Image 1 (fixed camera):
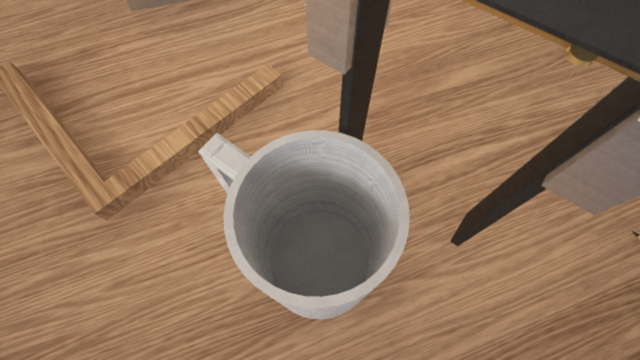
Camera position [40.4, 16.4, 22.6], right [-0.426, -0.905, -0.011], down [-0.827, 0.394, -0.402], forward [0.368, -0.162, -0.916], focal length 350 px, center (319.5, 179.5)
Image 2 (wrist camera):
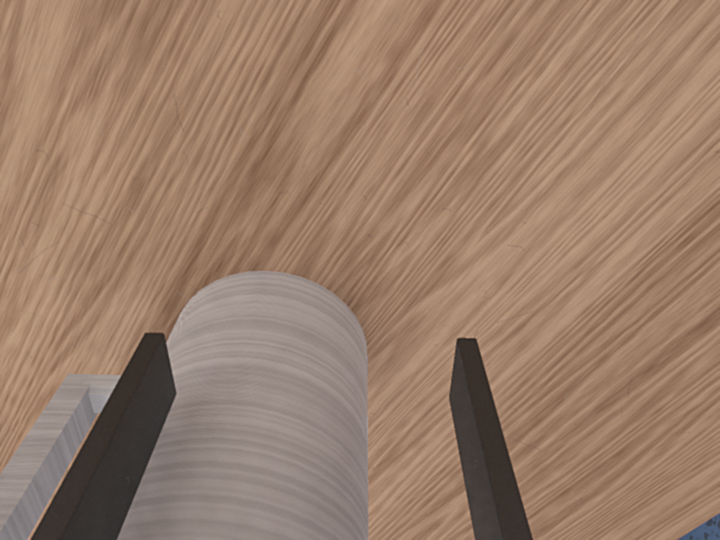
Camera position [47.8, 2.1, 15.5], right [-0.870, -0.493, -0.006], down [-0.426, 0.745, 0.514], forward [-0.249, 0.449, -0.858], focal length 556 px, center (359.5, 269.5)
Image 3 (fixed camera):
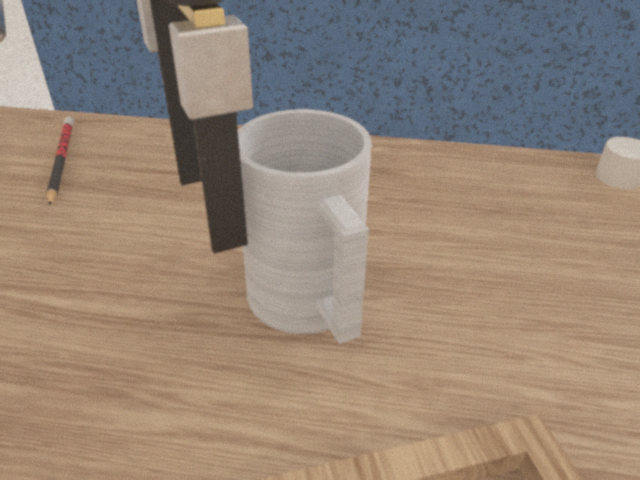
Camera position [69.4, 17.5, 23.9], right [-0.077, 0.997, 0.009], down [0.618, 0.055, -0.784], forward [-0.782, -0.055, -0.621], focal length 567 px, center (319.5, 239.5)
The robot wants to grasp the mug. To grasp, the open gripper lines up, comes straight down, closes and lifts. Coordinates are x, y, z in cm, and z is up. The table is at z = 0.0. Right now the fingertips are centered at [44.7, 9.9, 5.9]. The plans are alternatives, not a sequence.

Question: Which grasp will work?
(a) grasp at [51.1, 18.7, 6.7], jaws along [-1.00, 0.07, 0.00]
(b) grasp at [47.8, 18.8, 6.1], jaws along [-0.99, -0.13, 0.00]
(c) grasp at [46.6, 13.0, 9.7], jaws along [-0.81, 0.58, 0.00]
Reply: (c)

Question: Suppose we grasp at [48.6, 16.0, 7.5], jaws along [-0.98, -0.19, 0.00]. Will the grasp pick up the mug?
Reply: Yes.

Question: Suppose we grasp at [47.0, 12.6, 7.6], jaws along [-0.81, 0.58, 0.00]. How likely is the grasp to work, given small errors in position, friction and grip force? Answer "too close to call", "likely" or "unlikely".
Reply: likely

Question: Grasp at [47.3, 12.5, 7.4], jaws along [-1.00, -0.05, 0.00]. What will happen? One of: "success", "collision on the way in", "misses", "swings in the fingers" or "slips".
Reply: collision on the way in

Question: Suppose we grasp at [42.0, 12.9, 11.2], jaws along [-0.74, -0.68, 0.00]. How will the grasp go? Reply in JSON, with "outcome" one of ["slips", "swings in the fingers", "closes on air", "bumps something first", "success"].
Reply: {"outcome": "closes on air"}

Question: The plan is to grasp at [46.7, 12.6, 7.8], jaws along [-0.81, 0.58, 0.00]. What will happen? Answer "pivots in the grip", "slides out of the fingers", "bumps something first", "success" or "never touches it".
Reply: success

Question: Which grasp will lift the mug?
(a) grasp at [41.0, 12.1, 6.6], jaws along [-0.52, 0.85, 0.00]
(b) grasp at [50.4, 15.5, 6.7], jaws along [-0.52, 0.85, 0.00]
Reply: (b)

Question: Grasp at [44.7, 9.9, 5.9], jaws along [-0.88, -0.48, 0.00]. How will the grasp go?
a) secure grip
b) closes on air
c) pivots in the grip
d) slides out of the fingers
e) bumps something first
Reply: b
